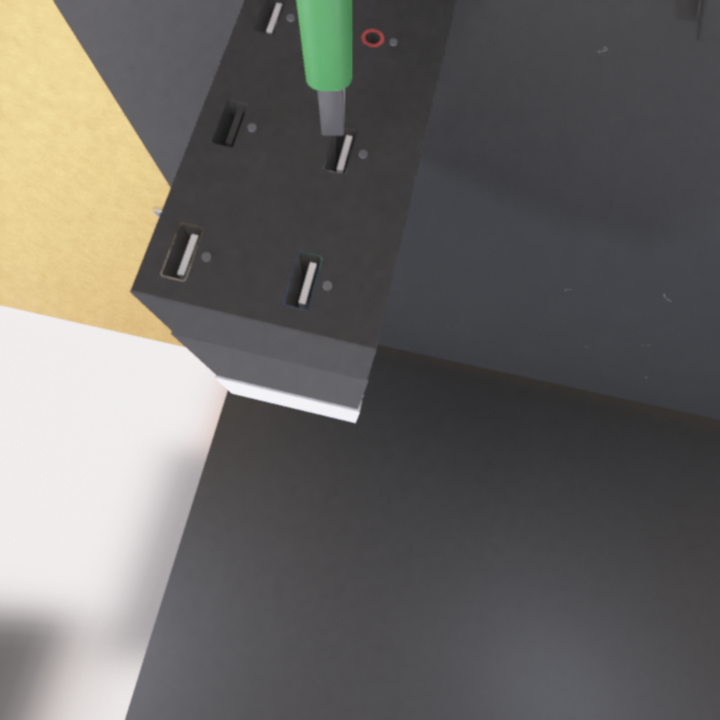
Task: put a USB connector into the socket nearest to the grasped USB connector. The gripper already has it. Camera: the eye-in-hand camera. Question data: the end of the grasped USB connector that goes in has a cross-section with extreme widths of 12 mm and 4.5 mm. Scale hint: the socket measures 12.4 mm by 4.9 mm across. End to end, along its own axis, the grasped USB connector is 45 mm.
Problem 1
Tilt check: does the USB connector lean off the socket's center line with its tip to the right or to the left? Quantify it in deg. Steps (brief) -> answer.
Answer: Tip at (333, 112)
20 mm back along its center line: (326, 13)
If it were straight, that would be at (333, 19)
The difference has a component of 7.1 px to the left
At about 6.12 px/mm, that's 7.1 / 6.12 = 1.2 mm
Its rear end leans asin(1.2 / 20) = 3° that way, so its tip points to the right
=> 3° right

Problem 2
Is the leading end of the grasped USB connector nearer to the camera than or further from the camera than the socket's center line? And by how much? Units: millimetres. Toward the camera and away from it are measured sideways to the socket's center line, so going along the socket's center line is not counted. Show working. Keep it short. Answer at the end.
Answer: Tip at (333, 112), socket at (340, 149)
Gap along the axis ≈ 11.9 mm
Pushed straight in, it lands at (333, 152)
Its miss has a component of 3.7 px nearer to the camera
Scale that way ≈ 3.7 px/mm
Offset = 3.7 / 3.7 = 1.0 mm
=> 1.0 mm nearer

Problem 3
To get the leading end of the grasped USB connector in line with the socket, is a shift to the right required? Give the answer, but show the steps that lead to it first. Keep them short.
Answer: Tip at (333, 112), socket at (340, 149)
Gap along the axis ≈ 11.9 mm
Pushed straight in, it lands at (333, 152)
Its miss has a component of 7.6 px to the left
Scale that way ≈ 4.34 px/mm
Offset = 7.6 / 4.34 = 1.8 mm
=> yes

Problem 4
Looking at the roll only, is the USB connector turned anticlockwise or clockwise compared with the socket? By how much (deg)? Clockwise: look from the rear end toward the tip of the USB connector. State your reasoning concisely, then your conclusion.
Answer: Across its tip, its midline runs from (322, 112) to (344, 112)
Matched to the socket, that would run from (322, 111) to (344, 114)
So it's rolled about 13° anticlockwise
=> 13° anticlockwise

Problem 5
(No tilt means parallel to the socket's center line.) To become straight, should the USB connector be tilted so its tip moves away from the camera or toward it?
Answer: It should be tilted so its tip moves away from the camera.

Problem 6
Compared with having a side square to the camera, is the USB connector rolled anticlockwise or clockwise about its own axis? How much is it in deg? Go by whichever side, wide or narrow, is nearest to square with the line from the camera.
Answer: 4° clockwise
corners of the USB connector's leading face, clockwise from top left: (323, 90), (344, 90), (344, 136), (321, 136)
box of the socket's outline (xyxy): [324, 125, 357, 174]
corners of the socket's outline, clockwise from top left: (337, 125), (357, 129), (345, 174), (324, 169)
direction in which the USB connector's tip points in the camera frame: [0.00, 0.32, 0.95]
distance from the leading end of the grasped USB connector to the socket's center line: 2.0 mm
